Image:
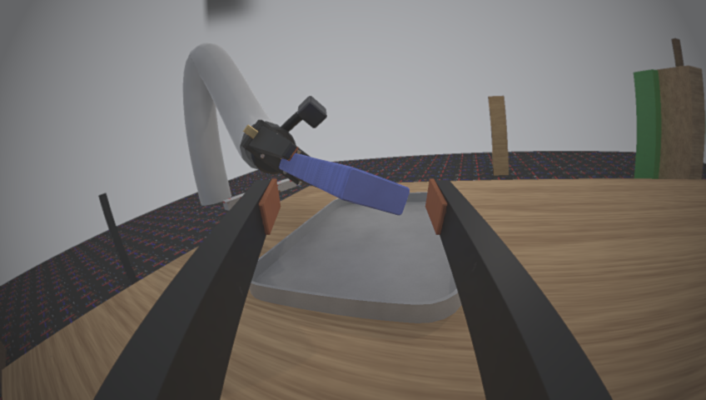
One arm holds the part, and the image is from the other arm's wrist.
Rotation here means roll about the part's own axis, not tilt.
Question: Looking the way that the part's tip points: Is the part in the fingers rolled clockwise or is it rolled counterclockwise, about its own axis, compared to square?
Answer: Clockwise
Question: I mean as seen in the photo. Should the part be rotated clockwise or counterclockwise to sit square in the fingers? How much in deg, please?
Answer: 17° clockwise
